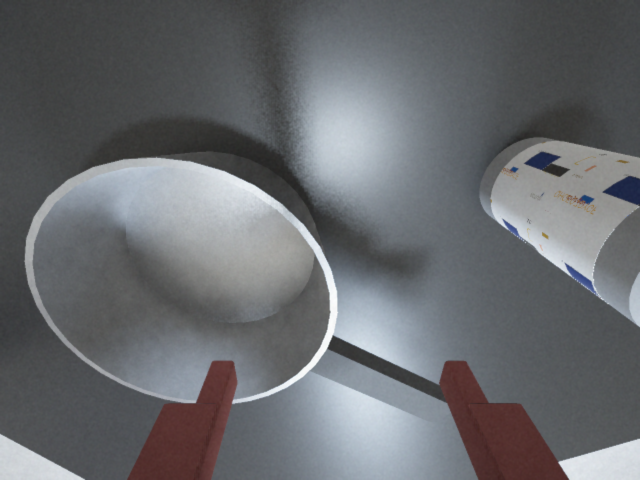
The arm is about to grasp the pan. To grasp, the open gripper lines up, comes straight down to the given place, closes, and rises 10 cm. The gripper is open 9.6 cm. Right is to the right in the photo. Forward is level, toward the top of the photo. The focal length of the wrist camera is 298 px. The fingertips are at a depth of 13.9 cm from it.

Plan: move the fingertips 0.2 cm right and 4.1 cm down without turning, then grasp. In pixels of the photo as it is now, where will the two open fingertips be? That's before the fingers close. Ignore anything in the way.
(256, 313) and (418, 313)

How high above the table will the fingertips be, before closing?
5.6 cm

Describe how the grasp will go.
It swings in the fingers, since they grip too far from its center of mass.

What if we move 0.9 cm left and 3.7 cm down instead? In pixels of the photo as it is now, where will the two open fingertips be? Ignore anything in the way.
(236, 318) and (402, 318)

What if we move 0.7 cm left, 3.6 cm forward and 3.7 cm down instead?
(230, 265) and (414, 266)

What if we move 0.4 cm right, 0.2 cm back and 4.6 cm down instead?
(262, 309) and (420, 309)

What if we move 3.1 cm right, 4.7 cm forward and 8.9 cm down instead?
(306, 208) and (450, 209)

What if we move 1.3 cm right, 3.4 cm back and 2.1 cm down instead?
(274, 382) and (439, 382)

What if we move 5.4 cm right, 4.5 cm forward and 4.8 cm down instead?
(347, 239) and (523, 240)

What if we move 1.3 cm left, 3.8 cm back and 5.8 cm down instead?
(244, 339) and (382, 339)
